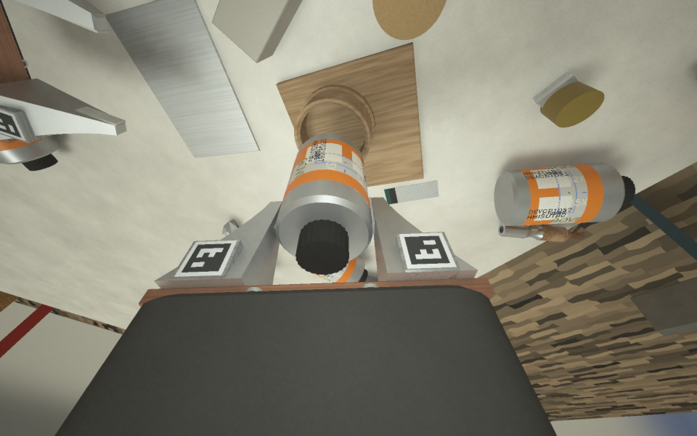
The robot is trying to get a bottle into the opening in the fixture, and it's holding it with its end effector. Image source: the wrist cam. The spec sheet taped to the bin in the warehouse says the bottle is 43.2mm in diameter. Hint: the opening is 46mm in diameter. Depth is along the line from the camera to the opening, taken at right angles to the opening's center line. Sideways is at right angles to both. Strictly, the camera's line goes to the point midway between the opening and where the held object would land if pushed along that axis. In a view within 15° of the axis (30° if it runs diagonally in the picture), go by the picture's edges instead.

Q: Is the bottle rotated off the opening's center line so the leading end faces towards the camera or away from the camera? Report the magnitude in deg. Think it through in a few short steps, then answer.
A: Leading end at (330, 165)
50 mm back along its center line: (325, 216)
If it were straight, that would be at (311, 217)
The difference has a component of 5.4 px towards the camera
At about 1.48 px/mm, that's 5.4 / 1.48 = 3.6 mm
Its back end leans asin(3.6 / 50) = 4° that way, so its leading end points away from the camera
Final answer: 4 degrees away

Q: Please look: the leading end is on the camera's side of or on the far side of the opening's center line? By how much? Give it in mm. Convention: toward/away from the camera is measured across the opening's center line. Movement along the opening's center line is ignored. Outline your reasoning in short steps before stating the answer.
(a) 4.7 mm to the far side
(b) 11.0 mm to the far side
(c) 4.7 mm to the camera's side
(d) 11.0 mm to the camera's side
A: Leading end at (330, 165), opening at (331, 140)
Gap along the axis ≈ 23.6 mm
Pushed straight in, it lands at (336, 148)
Its miss has a component of 6.1 px away from the camera
Scale that way ≈ 1.31 px/mm
Offset = 6.1 / 1.31 = 4.7 mm
Final answer: a

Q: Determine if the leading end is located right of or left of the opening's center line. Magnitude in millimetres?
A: 5.0 mm right

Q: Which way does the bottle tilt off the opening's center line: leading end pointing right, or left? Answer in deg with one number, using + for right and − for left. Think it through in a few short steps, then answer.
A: Leading end at (330, 165)
50 mm back along its center line: (325, 216)
If it were straight, that would be at (311, 217)
The difference has a component of 13.1 px right
At about 2.06 px/mm, that's 13.1 / 2.06 = 6.4 mm
Its back end leans asin(6.4 / 50) = 7° that way, so its leading end points left
Final answer: -7

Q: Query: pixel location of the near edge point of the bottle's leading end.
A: (340, 137)

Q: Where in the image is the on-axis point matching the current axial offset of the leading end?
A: (325, 156)
